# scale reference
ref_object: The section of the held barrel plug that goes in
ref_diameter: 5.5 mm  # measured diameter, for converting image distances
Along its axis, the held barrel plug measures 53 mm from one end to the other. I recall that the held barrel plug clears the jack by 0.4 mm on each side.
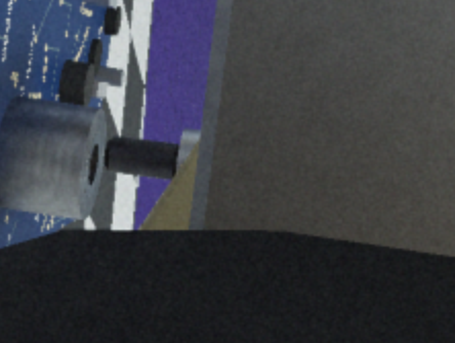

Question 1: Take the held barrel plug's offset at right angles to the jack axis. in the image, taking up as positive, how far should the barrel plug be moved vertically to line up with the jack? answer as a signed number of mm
-1.9 mm

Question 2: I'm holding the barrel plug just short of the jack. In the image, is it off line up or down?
up
